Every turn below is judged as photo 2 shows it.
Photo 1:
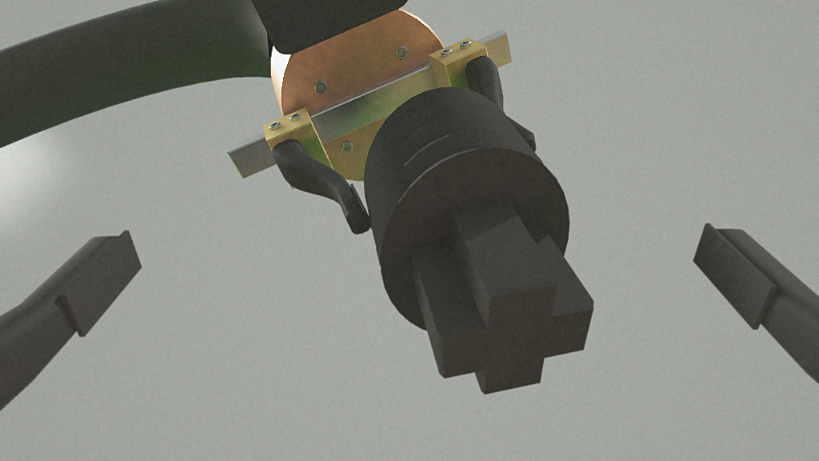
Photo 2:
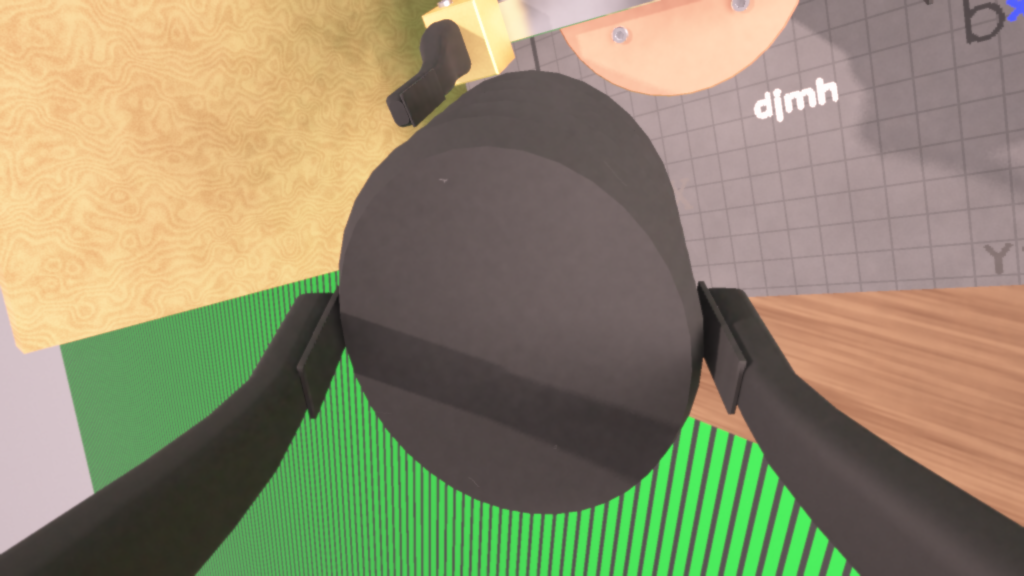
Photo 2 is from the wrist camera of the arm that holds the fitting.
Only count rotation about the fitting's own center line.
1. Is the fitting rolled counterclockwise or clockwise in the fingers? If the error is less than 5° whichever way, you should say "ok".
Counterclockwise
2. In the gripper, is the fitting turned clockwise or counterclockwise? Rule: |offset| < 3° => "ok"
Counterclockwise
